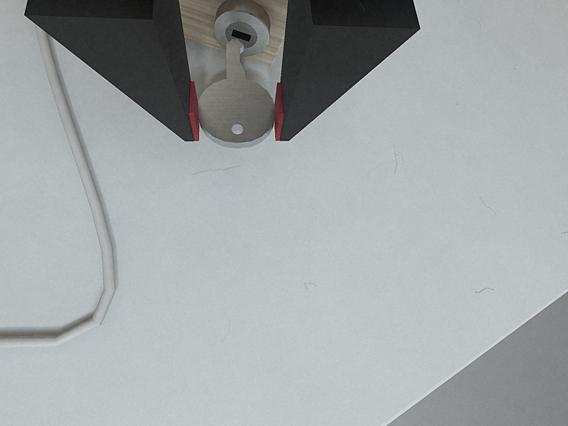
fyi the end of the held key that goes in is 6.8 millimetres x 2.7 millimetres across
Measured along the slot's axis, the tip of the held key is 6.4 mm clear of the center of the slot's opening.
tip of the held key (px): [235, 41]
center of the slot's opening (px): [241, 35]
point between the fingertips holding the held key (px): [237, 126]
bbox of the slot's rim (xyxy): [231, 29, 251, 41]
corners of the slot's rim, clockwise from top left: [233, 29], [251, 35], [249, 41], [231, 35]
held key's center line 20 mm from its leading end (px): [236, 84]
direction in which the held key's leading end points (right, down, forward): [-0.07, -0.93, 0.35]
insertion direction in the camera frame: [0.06, -0.92, 0.39]
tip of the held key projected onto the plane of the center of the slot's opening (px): [236, 29]
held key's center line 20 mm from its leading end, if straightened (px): [229, 82]

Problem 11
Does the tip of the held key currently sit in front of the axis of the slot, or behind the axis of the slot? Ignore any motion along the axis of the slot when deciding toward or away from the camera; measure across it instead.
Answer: in front

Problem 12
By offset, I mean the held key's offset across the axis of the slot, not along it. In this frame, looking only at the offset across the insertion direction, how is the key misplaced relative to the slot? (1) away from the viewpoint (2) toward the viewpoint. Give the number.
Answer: 2

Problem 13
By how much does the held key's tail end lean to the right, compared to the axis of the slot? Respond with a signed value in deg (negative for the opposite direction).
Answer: 7

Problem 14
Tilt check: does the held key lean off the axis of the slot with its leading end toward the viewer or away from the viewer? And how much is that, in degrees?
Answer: 1 deg toward

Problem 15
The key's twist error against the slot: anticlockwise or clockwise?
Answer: The twist error is anticlockwise.

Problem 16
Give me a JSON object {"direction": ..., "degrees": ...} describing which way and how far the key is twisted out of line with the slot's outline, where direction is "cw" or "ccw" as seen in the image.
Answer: {"direction": "ccw", "degrees": 14}
